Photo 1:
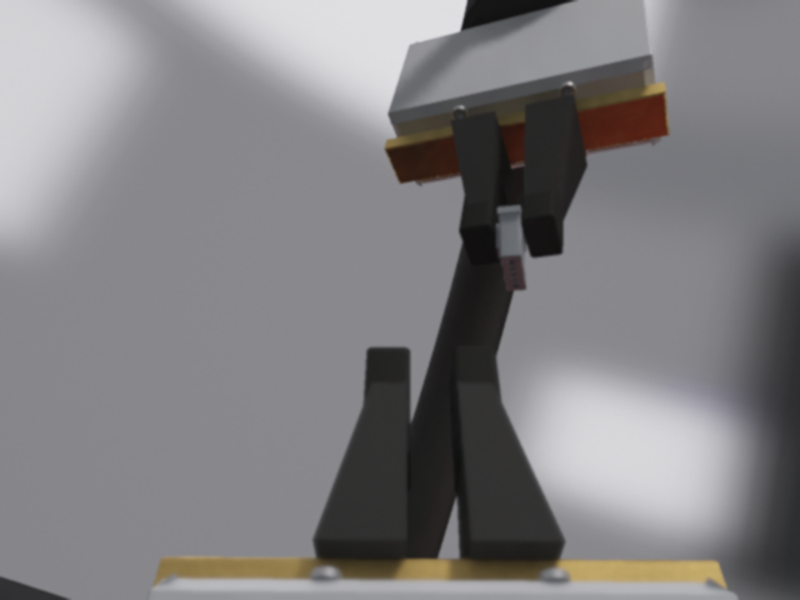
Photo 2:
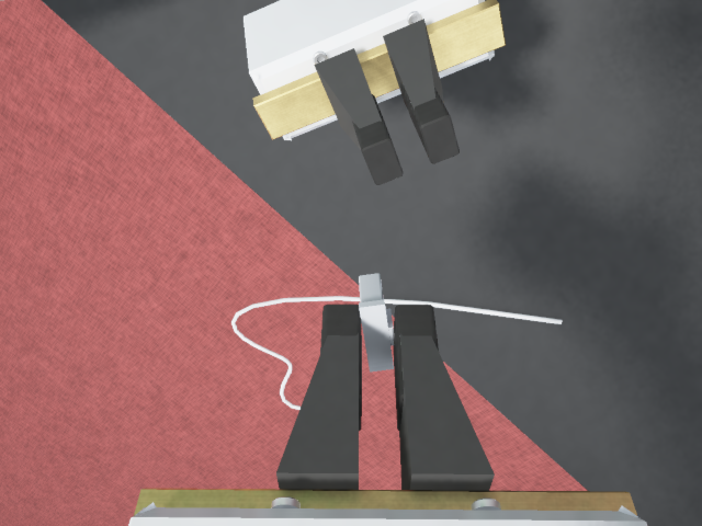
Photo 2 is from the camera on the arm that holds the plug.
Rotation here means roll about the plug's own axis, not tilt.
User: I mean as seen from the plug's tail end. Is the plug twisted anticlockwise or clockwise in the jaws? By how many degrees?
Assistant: 8 deg anticlockwise
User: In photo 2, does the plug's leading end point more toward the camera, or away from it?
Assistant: away
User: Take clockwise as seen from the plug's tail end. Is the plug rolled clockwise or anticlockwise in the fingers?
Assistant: anticlockwise
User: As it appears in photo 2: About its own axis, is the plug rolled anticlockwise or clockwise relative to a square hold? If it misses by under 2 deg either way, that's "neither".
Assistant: anticlockwise
